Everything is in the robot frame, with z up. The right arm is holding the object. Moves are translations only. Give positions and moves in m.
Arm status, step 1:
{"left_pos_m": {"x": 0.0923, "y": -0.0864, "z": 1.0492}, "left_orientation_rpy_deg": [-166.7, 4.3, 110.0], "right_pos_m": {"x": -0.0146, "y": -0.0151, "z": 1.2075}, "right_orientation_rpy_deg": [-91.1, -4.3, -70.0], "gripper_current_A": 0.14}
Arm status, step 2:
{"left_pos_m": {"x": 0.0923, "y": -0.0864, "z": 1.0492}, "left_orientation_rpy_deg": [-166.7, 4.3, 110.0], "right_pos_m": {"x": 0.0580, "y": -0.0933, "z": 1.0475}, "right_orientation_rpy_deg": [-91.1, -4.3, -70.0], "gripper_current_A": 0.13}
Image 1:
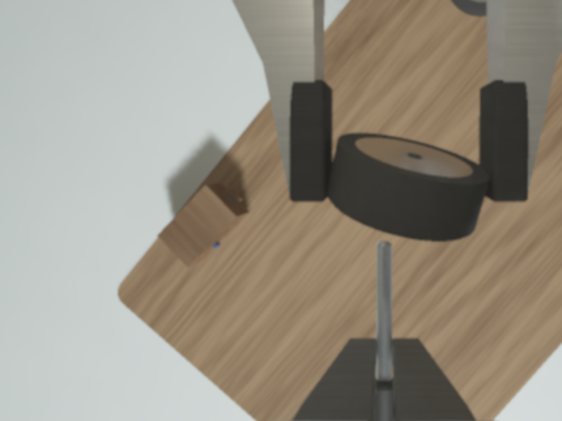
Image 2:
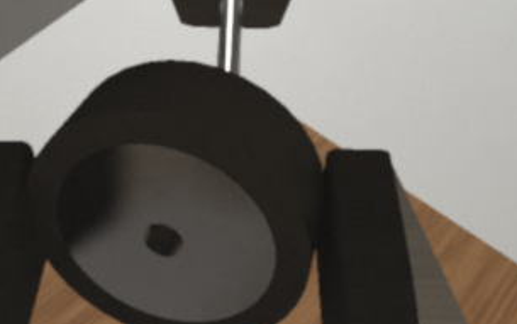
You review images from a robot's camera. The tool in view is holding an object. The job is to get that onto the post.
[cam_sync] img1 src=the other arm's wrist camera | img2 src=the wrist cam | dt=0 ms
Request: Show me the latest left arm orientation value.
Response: [-166.7, 4.3, 110.0]

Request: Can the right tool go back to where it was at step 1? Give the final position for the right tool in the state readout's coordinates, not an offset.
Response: {"x": -0.0146, "y": -0.0151, "z": 1.2075}

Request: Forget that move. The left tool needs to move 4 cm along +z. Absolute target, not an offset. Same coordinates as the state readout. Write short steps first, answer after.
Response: Now at {"x": 0.0923, "y": -0.0864, "z": 1.0492}
Move by {"x": 0.0000, "y": 0.0000, "z": 0.0400}
x: 0.0923 + 0.0000 = 0.0923
y: -0.0864 + 0.0000 = -0.0864
z: 1.0492 + 0.0400 = 1.0892
Final answer: {"x": 0.0923, "y": -0.0864, "z": 1.0892}
